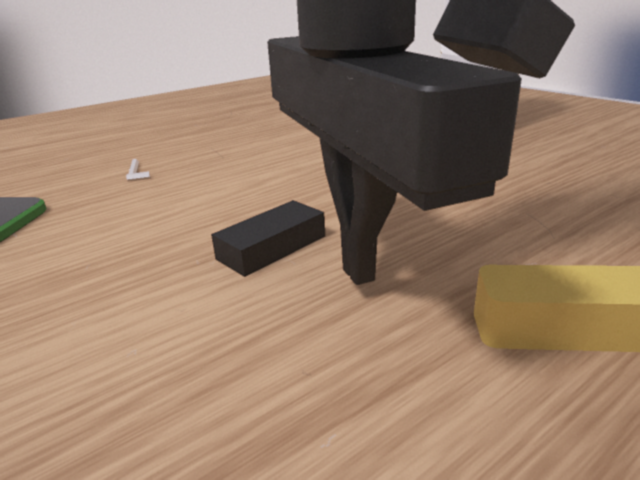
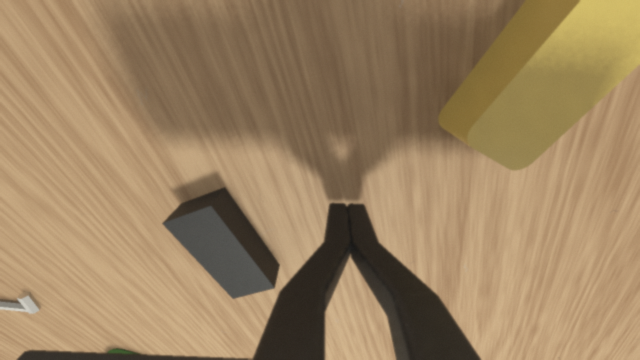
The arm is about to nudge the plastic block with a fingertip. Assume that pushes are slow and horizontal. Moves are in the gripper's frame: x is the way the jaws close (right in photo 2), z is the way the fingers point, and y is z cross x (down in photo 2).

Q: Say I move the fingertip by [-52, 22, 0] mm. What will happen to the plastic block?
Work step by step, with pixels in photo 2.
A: The push goes from [346, 212] to [237, 246].
In photo 2, it goes mostly left.
The center of mass is at [229, 247].
The push's line passes through the center of mass.
Pushing left, through the center of mass, slides it with almost no turn.
Answer: It slides along with almost no turn.
